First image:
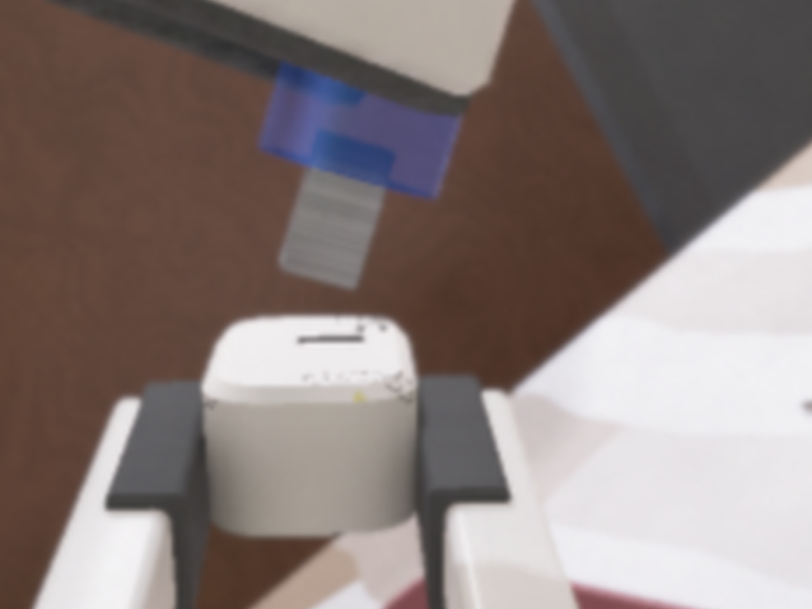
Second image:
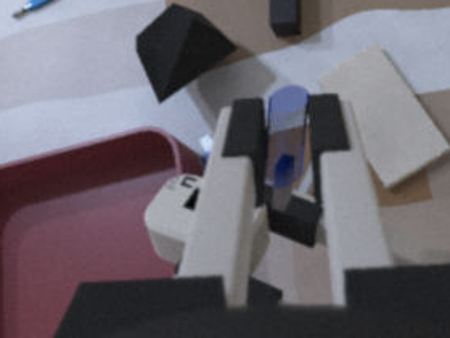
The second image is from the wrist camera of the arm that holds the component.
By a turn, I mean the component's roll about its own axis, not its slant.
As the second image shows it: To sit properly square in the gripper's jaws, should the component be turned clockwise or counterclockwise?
counterclockwise
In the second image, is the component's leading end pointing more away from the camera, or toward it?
away
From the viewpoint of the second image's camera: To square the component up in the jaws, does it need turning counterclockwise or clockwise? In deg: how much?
17 degrees counterclockwise
